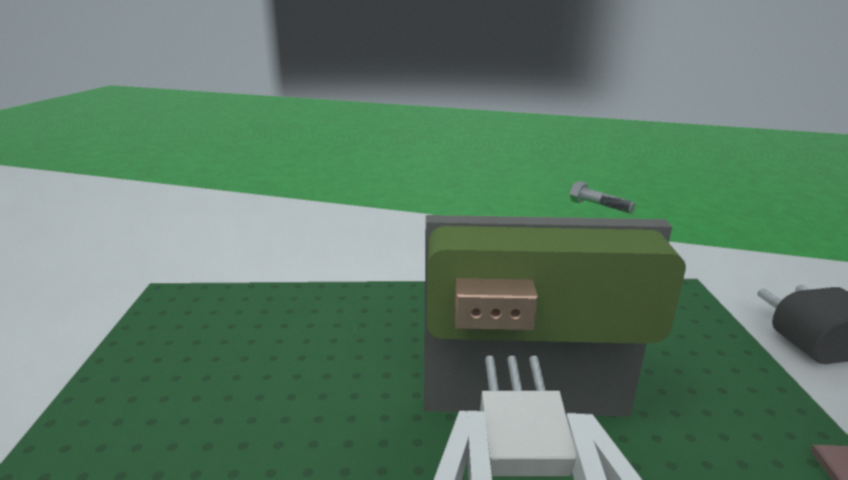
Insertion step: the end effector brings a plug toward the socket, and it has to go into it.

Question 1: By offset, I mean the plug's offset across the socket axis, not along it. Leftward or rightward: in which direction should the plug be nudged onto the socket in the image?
Leftward
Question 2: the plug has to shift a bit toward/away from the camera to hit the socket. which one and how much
toward, 1.3 mm
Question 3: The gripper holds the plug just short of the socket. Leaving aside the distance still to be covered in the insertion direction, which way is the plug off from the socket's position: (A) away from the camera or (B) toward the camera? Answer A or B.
A
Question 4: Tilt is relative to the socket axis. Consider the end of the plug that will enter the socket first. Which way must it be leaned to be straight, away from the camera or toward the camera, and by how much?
Away from the camera, 10°
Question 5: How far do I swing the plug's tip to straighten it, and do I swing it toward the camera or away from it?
10°, away from the camera
